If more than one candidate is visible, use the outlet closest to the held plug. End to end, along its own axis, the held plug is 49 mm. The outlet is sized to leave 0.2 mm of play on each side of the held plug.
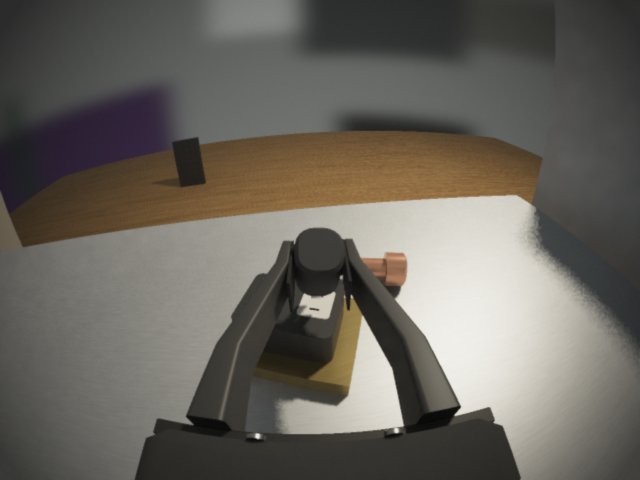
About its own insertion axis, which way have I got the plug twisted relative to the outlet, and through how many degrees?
Counterclockwise, through 14 degrees.
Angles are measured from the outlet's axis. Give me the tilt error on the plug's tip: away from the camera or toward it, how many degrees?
Away from the camera, 27°
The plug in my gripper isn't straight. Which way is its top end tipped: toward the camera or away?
Toward the camera.
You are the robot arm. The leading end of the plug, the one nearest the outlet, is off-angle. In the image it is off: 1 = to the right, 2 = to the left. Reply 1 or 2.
2
